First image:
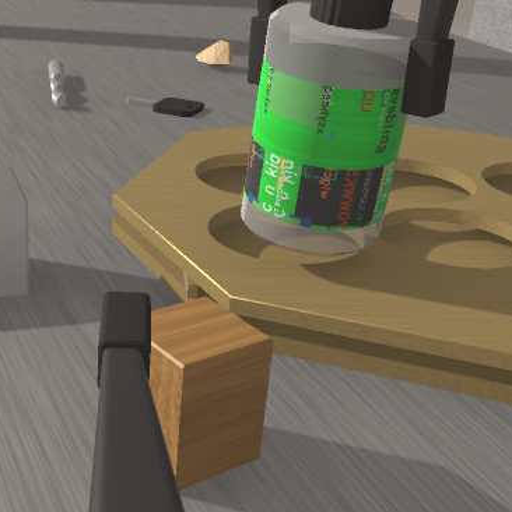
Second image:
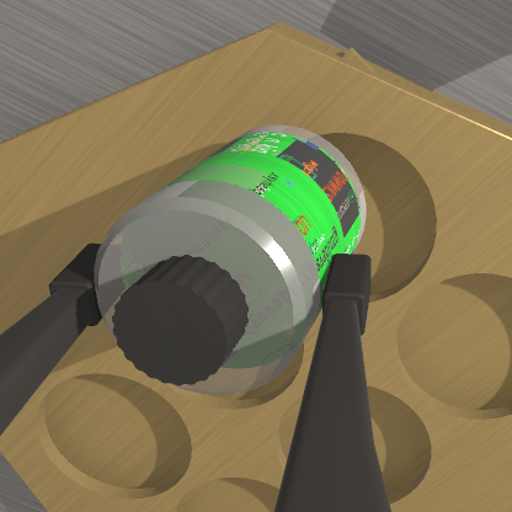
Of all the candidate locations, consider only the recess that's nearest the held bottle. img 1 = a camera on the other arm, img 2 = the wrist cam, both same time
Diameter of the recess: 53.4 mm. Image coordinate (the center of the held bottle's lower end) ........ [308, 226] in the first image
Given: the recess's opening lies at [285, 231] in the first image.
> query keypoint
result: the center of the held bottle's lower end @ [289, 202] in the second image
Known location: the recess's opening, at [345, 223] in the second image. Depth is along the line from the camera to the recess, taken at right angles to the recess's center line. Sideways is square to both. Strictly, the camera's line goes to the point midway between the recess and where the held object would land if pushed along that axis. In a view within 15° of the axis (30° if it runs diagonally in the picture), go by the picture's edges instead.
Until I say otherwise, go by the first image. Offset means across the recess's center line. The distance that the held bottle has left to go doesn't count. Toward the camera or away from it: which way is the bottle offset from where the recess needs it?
Toward
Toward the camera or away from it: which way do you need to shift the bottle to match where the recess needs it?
Away
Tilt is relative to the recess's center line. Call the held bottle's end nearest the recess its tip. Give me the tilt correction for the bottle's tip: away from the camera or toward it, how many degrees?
Toward the camera, 4°
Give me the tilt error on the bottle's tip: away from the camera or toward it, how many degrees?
Away from the camera, 4°
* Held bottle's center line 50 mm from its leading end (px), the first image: [338, 72]
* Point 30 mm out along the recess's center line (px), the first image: [296, 145]
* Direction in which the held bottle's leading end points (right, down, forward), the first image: [-0.08, 0.84, 0.54]
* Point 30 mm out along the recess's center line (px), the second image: [328, 266]
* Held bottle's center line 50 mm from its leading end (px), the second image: [223, 275]
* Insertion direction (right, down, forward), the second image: [0.05, -0.45, 0.89]
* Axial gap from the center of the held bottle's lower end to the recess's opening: 9 mm
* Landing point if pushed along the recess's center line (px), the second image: [295, 192]
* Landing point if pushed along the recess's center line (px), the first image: [305, 250]
